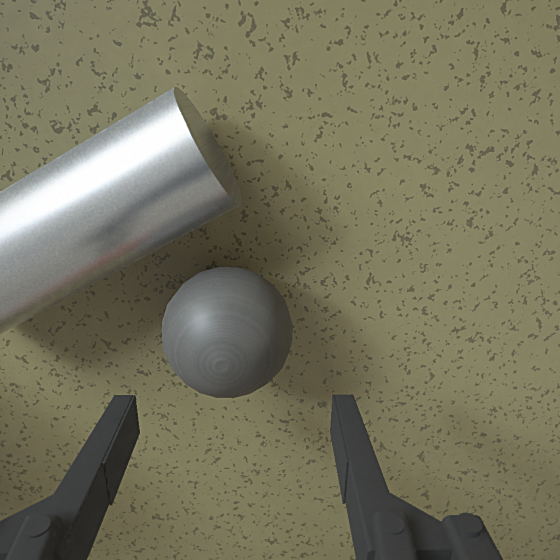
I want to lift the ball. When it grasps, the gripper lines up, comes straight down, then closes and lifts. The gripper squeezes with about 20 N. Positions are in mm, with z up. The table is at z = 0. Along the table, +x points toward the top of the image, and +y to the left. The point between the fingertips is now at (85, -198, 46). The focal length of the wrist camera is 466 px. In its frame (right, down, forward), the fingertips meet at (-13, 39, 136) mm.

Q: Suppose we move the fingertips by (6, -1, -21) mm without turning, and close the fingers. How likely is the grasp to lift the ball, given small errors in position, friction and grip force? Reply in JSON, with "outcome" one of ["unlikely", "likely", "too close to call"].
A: {"outcome": "likely"}

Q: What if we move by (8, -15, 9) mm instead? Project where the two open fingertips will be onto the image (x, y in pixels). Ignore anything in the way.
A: (182, 407) and (391, 407)
